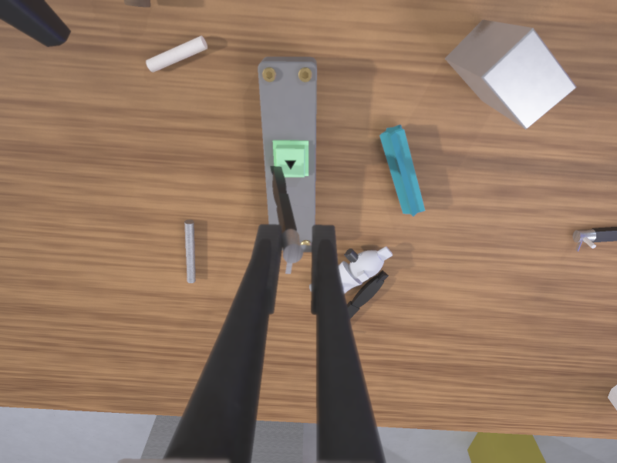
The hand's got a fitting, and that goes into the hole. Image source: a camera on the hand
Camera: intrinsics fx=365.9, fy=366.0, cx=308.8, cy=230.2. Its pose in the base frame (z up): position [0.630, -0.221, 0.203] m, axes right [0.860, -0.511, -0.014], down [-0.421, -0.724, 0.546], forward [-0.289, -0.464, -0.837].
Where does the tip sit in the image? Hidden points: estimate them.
(275, 169)
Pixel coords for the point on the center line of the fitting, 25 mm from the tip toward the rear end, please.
(279, 190)
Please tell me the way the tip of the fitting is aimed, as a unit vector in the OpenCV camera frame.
[-0.16, -0.54, 0.83]
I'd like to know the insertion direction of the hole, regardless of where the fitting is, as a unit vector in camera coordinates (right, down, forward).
[0.01, -0.55, 0.84]
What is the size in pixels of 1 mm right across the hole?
1.9
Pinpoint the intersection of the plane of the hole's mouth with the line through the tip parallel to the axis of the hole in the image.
(275, 167)
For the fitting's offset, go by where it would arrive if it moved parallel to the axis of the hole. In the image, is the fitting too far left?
Yes
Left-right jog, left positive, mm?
-7.2 mm
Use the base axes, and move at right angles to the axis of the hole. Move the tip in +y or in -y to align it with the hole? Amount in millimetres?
1.9 mm -y
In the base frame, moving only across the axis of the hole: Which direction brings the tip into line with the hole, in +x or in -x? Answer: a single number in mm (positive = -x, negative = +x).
-8.0
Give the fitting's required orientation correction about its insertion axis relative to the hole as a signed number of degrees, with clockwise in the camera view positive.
-9°
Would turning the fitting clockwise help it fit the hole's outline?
No.
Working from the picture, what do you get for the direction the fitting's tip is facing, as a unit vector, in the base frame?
[-0.15, 0.09, -0.98]
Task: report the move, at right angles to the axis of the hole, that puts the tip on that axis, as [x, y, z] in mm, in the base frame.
[8.0, -1.9, 0.0]
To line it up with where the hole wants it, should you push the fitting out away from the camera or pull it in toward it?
Pull in
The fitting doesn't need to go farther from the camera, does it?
No, it doesn't.
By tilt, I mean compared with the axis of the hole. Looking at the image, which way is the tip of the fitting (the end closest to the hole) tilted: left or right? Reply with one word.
left
